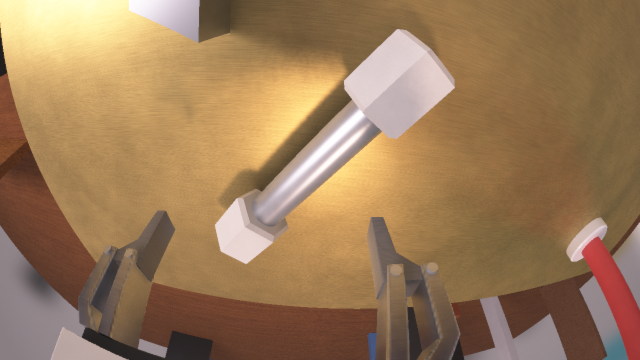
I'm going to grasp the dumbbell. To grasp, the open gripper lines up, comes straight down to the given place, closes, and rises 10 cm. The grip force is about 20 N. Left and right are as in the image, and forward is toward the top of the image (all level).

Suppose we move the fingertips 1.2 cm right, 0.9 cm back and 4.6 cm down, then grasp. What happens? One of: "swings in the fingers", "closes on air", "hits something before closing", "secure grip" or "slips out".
slips out

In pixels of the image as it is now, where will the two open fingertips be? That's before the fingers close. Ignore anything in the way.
[218, 181] and [374, 183]

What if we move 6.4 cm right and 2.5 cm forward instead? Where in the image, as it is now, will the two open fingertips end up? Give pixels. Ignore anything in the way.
[284, 184] and [499, 185]

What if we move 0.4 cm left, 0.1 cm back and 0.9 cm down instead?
[172, 209] and [357, 215]

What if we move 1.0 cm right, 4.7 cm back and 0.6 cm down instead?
[214, 264] and [372, 269]

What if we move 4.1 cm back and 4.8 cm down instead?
[216, 213] and [352, 216]

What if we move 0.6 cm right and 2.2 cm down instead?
[194, 194] and [374, 197]

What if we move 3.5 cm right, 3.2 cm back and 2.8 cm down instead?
[252, 226] and [408, 226]

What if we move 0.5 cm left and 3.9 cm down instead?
[189, 176] and [351, 177]

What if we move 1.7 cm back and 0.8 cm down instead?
[186, 231] and [362, 237]
